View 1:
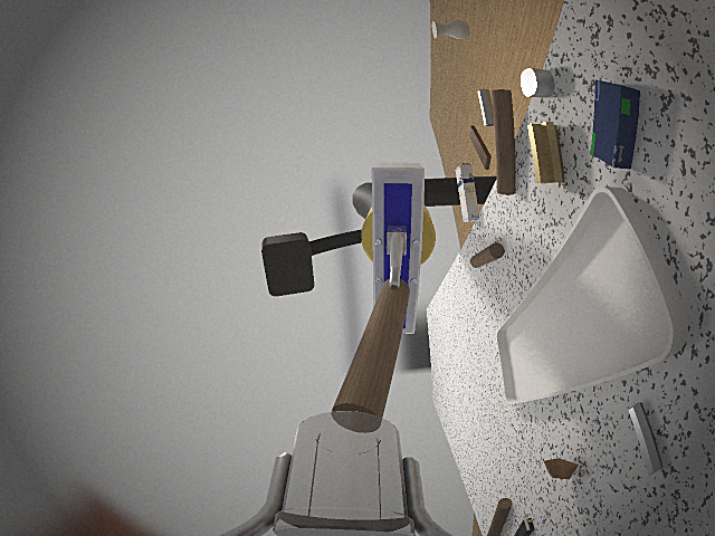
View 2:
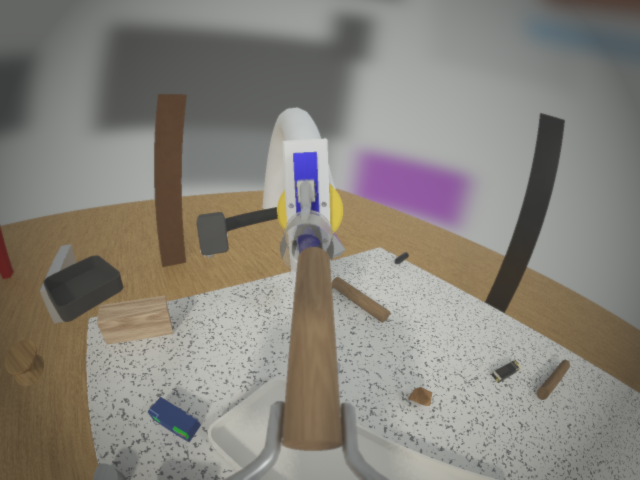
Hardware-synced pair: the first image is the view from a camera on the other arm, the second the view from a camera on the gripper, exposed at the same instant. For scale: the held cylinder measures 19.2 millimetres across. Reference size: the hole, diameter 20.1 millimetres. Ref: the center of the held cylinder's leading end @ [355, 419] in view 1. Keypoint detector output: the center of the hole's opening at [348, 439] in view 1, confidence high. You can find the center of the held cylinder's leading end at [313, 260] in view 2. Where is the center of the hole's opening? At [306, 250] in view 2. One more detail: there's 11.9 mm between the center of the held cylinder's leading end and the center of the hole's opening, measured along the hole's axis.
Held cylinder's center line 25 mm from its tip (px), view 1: [370, 374]
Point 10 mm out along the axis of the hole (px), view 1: [349, 416]
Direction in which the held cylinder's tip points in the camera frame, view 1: [-0.25, 0.40, -0.88]
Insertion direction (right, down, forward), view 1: [-0.01, 0.41, -0.91]
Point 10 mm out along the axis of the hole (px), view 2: [306, 255]
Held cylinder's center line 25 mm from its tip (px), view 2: [313, 289]
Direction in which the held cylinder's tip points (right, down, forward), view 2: [-0.01, -0.52, 0.85]
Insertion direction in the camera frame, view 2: [-0.02, -0.30, 0.95]
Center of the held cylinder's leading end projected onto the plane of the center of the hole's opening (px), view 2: [313, 253]
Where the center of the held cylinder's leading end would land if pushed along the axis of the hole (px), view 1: [355, 445]
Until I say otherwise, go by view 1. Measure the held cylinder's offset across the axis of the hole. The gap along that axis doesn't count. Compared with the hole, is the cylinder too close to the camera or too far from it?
Too far
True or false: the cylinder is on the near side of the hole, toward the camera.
False
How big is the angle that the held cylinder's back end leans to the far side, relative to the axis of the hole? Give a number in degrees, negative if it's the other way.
-1.1
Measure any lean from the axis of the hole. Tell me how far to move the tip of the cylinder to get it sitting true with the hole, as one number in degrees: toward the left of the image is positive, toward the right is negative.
-13.9°
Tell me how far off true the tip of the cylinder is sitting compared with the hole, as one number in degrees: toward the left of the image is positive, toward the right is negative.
13.9°
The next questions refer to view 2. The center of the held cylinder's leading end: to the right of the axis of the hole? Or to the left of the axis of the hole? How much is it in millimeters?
4.5 mm right
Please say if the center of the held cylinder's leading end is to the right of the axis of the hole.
Yes
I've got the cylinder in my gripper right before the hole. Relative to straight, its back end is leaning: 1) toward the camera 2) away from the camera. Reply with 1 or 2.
2
